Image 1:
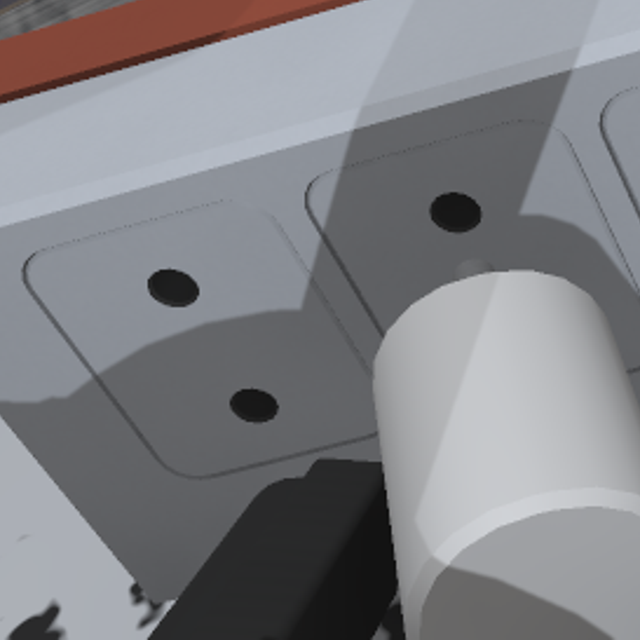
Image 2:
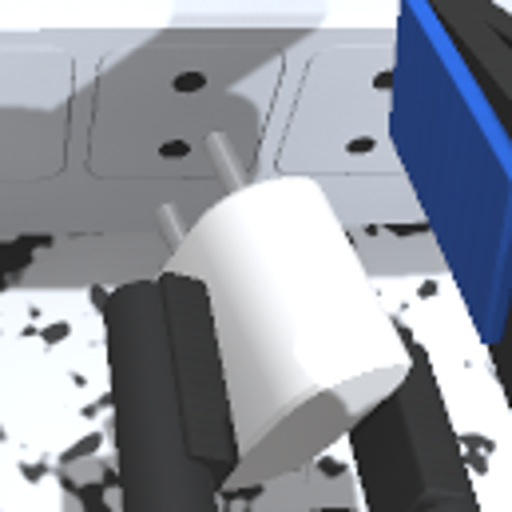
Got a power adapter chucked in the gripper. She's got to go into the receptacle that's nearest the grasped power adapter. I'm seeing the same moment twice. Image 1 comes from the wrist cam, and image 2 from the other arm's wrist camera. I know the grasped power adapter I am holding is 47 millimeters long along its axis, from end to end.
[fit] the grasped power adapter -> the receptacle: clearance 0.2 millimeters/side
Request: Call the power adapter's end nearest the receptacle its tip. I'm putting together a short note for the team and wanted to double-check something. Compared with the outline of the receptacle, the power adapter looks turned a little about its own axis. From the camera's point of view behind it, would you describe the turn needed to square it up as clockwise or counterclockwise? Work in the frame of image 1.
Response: Counterclockwise

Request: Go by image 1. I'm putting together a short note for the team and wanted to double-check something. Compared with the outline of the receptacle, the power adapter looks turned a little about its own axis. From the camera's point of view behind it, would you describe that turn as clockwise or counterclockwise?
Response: Clockwise

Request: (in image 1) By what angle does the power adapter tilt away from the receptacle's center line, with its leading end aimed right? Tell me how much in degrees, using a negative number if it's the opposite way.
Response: -14

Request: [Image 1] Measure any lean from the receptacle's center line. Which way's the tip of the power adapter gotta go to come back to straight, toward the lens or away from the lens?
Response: Toward

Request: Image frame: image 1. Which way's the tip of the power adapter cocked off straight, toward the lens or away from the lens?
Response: Away

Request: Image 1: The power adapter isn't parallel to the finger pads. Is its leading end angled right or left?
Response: Left

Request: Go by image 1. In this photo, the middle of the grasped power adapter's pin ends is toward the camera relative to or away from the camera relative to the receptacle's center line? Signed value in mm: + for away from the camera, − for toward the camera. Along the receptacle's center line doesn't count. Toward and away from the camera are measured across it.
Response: 0.9

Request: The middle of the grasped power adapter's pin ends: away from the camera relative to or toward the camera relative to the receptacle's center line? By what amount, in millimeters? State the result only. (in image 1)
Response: Away, 0.9 mm

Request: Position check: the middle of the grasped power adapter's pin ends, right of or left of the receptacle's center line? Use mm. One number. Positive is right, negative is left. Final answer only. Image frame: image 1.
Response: 0.6
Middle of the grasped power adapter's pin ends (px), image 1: [481, 347]
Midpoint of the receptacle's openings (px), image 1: [490, 276]
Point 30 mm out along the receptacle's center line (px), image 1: [448, 480]
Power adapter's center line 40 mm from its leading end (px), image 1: [547, 625]
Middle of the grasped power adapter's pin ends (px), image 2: [187, 173]
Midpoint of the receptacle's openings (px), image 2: [181, 117]
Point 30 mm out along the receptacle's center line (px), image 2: [201, 277]
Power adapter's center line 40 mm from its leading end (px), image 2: [290, 389]
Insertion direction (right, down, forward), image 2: [-0.03, -0.77, 0.64]
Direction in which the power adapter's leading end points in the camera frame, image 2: [-0.32, -0.74, 0.60]
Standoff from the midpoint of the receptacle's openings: 10.4 mm
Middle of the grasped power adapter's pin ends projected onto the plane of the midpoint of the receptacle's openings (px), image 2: [181, 121]
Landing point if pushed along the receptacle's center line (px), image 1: [493, 283]

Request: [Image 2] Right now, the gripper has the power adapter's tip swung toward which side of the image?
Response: Left

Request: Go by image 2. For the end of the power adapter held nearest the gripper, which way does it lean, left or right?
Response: right
